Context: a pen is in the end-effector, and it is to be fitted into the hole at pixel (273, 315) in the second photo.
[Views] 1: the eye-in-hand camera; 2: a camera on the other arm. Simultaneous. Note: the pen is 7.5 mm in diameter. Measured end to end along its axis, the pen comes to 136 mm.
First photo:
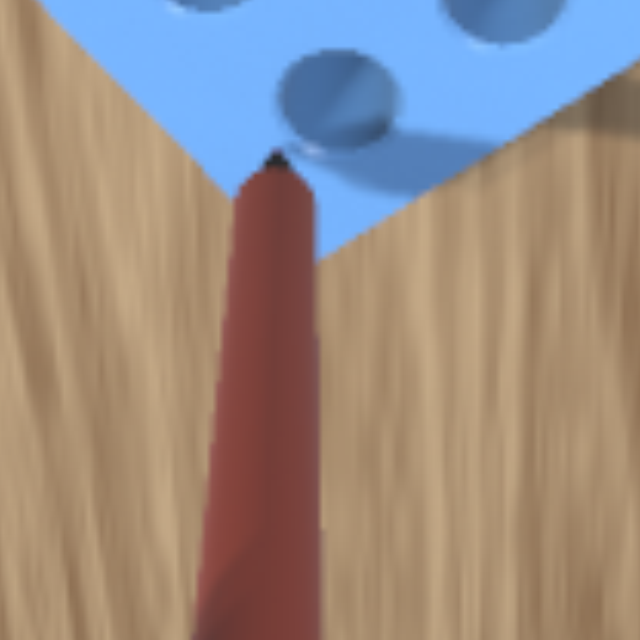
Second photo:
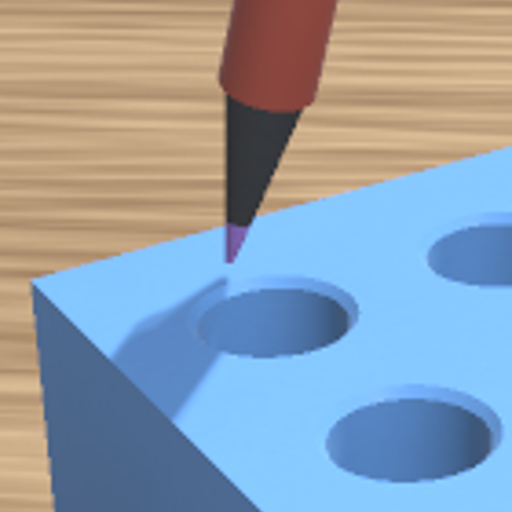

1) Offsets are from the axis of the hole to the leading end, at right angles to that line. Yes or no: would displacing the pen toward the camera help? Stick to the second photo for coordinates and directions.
Yes
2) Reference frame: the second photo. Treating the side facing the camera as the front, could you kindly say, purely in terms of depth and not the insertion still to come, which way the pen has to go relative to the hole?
Toward the front
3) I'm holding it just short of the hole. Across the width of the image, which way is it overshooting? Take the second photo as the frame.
To the left.
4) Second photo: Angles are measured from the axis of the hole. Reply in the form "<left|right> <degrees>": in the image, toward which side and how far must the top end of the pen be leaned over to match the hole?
left 13
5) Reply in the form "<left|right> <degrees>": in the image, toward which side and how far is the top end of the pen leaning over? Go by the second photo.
right 13
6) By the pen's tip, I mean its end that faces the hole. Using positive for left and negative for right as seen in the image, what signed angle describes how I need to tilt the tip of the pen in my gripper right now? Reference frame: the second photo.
-13°
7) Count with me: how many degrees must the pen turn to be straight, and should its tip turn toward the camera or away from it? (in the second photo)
7 degrees, toward the camera.
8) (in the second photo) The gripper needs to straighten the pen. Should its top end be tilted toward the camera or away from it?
away
